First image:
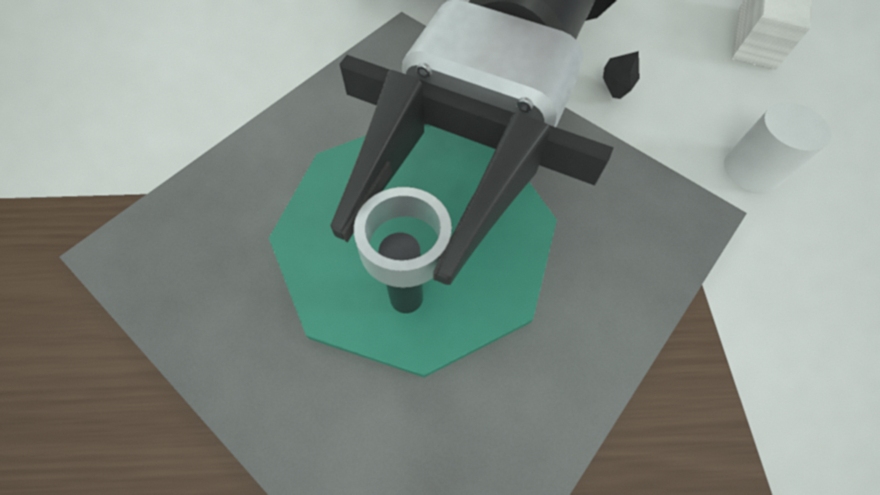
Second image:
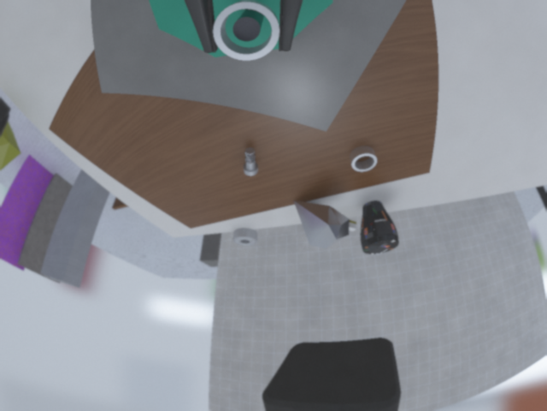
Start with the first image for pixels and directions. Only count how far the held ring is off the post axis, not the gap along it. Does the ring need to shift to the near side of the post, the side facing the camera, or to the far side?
near
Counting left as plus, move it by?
1.8 mm
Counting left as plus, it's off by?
-1.8 mm
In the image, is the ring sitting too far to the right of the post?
Yes
